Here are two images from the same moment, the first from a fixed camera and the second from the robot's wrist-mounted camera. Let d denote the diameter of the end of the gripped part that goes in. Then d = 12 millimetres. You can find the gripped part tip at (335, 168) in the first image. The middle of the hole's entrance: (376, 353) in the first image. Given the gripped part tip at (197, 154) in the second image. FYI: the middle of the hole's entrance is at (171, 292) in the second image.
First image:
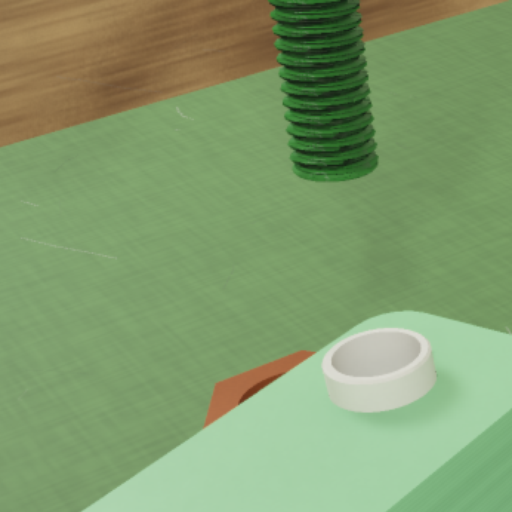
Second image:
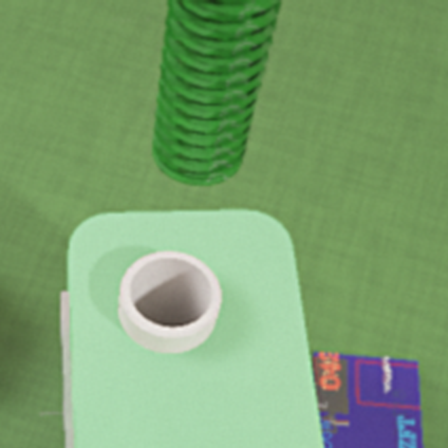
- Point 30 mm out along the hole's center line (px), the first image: (335, 166)
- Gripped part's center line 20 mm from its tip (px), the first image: (317, 23)
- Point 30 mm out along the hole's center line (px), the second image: (197, 152)
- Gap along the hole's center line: 29.7 mm
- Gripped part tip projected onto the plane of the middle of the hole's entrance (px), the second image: (171, 292)
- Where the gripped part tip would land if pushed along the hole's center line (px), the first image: (376, 353)

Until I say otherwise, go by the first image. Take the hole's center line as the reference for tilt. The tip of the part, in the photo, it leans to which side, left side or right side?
left

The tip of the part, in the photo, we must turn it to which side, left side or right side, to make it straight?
right

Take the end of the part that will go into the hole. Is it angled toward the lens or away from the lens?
Toward the lens

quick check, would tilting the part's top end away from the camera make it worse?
yes
